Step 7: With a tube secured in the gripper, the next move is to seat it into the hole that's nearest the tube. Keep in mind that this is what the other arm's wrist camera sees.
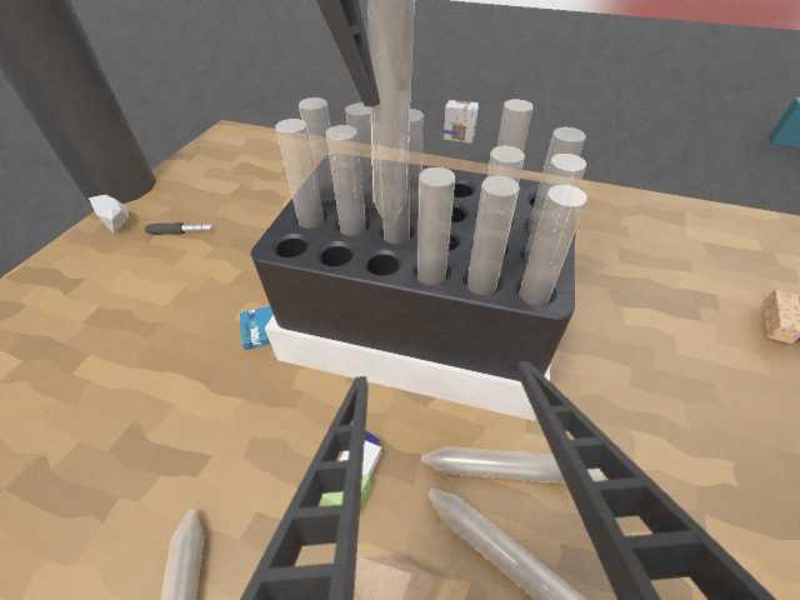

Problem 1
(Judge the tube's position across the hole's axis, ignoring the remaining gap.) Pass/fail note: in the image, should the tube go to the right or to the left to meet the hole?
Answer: To the left

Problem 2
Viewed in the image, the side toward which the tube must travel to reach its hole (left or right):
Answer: Left

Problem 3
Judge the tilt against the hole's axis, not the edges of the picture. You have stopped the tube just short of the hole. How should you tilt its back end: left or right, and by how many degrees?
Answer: Left, 2°

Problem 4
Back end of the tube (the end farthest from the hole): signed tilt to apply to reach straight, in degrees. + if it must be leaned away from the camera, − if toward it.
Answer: 2°

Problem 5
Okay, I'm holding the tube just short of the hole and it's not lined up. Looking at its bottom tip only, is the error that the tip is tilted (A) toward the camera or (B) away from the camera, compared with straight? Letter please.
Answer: B
